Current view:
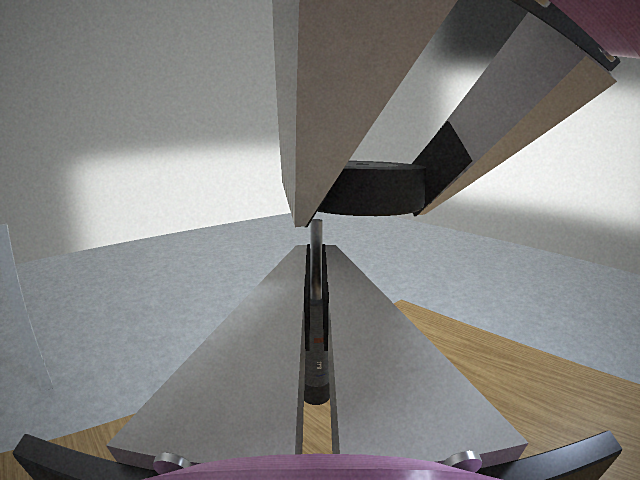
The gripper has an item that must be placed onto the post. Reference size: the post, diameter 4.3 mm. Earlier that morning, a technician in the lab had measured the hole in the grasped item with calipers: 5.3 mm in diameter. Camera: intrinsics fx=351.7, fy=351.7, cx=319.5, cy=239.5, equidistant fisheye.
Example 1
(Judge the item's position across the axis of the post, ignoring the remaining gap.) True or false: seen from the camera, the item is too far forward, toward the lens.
False
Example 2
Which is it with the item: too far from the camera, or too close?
Too far from the camera, 6.9 mm.
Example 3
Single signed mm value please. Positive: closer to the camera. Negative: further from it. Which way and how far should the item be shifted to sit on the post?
6.9
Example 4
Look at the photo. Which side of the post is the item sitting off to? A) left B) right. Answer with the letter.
B
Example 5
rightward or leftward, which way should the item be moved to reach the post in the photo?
leftward
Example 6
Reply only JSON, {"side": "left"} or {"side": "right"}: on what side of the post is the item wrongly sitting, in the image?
{"side": "right"}
